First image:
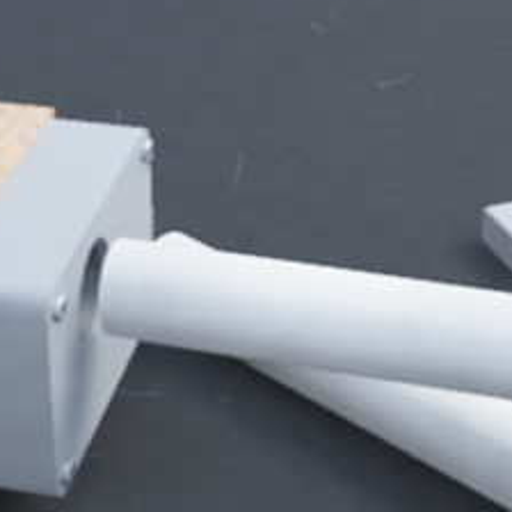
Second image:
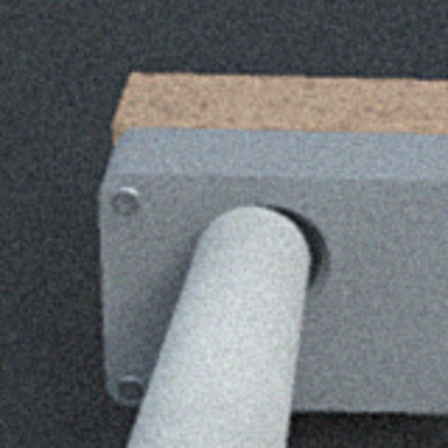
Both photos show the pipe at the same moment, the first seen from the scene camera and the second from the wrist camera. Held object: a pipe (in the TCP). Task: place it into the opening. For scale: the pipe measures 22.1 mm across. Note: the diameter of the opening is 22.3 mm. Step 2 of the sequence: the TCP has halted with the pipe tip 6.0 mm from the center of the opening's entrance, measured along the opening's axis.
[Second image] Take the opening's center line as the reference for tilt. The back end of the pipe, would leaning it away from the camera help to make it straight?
Yes
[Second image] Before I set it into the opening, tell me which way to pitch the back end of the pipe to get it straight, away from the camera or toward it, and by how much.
Away from the camera by 2°
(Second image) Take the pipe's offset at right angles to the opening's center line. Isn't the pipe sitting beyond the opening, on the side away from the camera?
No
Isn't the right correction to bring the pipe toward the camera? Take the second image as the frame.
No
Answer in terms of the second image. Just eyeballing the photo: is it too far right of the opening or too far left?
It's too far left.
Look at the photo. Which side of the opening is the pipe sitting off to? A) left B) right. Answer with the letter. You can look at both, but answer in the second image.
A
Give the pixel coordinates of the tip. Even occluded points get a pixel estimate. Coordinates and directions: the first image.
(116, 286)
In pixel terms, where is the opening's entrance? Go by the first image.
(94, 292)
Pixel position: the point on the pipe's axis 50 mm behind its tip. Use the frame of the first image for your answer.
(328, 319)
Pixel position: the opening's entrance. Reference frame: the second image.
(266, 263)
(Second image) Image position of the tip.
(253, 258)
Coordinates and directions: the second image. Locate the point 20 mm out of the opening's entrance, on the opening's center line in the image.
(265, 313)
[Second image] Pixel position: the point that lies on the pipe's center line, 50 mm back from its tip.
(219, 399)
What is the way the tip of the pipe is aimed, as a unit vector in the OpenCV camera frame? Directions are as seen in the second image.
[0.08, -0.36, 0.93]
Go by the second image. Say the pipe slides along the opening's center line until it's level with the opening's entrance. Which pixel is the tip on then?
(253, 244)
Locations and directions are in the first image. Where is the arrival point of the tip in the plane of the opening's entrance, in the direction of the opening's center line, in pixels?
(90, 283)
